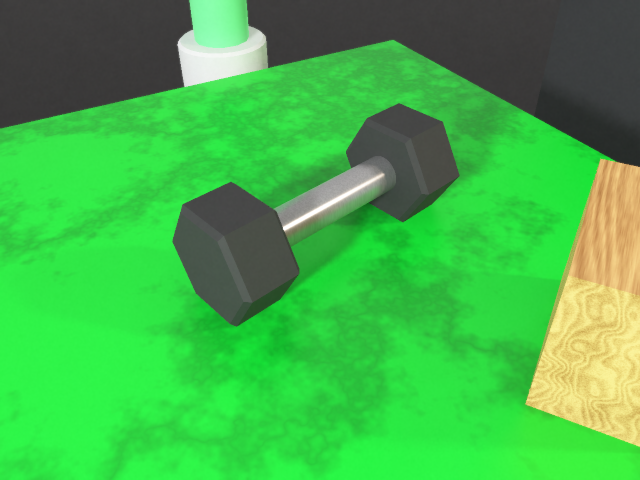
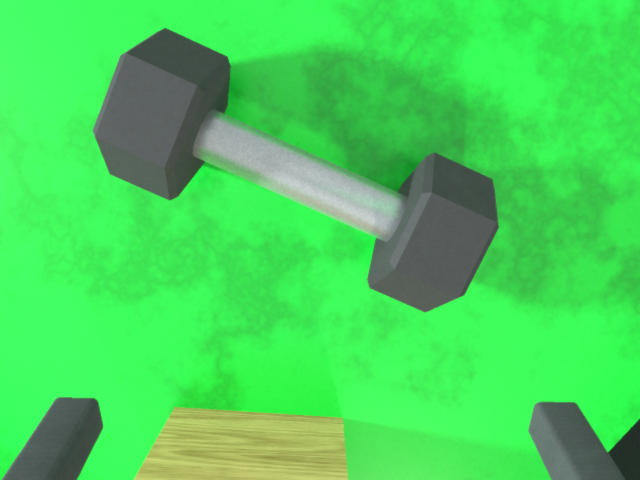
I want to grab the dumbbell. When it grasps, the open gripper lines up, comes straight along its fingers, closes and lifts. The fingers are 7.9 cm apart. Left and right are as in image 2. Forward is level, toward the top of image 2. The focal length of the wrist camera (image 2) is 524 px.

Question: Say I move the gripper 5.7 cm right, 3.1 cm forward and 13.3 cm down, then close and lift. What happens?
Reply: It slips out of the fingers as they lift.

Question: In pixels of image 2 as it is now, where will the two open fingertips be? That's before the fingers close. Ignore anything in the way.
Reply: [360, 191] and [546, 193]
